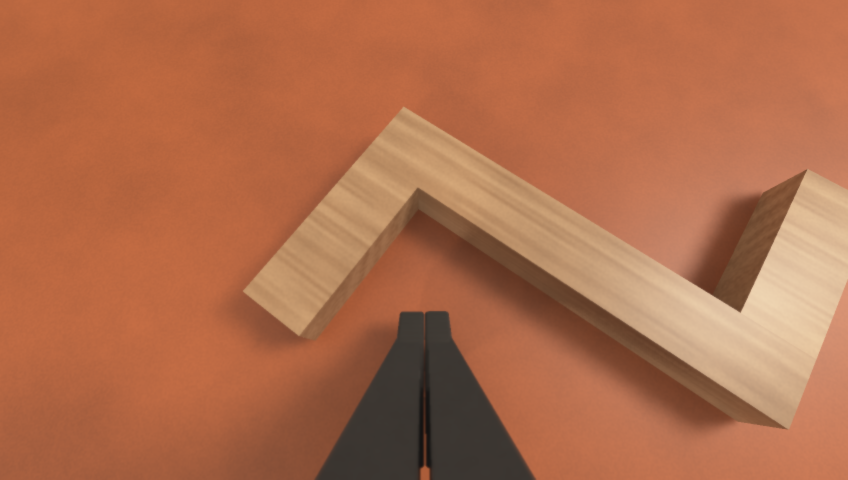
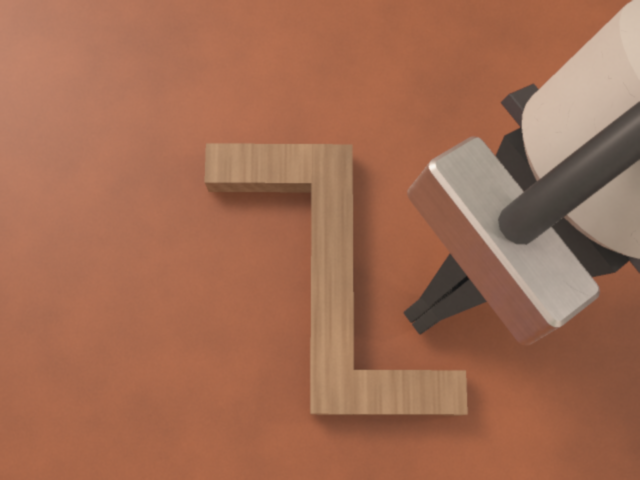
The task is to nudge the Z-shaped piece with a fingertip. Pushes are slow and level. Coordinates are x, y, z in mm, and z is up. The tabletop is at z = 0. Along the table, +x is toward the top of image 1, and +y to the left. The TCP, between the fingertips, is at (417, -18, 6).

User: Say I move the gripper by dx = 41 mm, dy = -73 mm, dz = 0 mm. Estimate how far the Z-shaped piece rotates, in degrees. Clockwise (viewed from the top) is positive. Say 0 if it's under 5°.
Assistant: 0

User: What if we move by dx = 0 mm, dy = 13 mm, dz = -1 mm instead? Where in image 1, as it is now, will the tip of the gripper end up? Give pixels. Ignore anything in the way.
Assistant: (376, 343)

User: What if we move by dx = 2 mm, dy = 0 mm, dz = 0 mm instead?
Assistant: (424, 335)
